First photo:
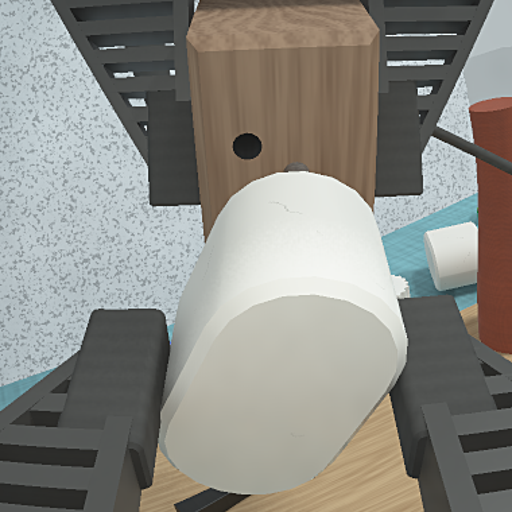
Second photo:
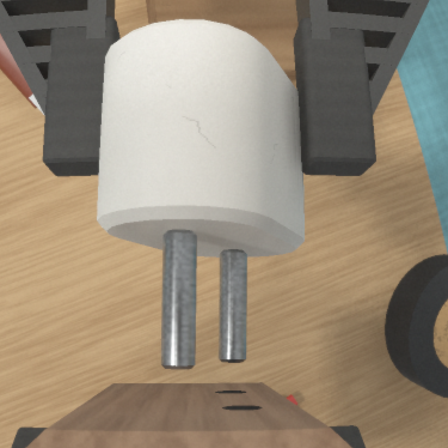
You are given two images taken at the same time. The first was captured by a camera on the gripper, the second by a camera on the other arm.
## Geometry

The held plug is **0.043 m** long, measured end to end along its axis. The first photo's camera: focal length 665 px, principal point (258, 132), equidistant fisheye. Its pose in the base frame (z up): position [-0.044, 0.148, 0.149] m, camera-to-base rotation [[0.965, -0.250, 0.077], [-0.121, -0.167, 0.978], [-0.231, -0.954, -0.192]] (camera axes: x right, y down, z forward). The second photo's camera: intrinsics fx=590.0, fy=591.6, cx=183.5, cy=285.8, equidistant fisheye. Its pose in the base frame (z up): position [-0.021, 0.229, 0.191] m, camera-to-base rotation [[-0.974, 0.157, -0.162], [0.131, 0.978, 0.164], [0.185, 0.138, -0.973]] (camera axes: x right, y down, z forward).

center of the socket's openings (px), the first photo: (250, 196)
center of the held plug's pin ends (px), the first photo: (272, 218)
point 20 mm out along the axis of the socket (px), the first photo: (249, 263)
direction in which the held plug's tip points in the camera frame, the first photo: [0.01, -0.40, 0.91]
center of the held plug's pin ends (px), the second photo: (207, 365)
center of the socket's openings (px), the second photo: (235, 399)
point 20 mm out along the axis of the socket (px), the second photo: (234, 254)
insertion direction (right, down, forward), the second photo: [0.00, 1.00, -0.08]
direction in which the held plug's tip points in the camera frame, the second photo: [-0.01, 1.00, -0.08]
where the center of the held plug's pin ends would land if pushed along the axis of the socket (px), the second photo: (208, 397)
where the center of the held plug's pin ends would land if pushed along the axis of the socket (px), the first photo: (272, 204)
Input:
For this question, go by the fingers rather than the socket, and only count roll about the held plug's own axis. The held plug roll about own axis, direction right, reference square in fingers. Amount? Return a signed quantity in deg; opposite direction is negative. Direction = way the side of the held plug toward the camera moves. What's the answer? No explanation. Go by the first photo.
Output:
25.4
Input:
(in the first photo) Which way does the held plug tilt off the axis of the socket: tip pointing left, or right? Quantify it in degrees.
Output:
1.1° right
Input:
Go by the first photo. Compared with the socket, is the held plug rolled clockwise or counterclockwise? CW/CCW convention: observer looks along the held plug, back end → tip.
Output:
clockwise
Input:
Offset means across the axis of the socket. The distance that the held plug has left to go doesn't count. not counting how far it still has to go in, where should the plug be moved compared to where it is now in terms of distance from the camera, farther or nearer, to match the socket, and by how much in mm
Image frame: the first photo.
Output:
nearer, 1.8 mm
